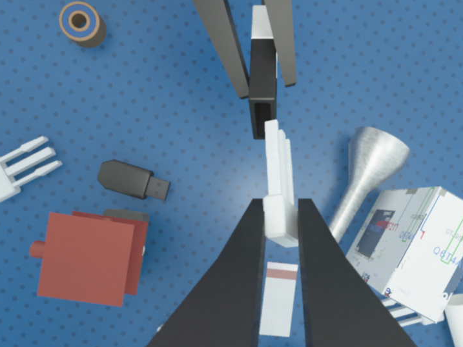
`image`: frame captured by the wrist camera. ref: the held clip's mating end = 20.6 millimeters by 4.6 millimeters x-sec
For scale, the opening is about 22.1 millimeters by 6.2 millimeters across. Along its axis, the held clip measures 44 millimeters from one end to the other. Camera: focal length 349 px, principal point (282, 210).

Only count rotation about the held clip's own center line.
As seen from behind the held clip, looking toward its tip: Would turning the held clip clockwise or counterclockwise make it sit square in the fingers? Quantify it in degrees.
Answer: Clockwise, 17°

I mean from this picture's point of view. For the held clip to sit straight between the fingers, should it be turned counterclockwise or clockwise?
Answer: Clockwise

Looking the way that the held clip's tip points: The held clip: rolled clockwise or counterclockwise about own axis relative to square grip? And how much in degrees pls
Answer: Counterclockwise, 17°
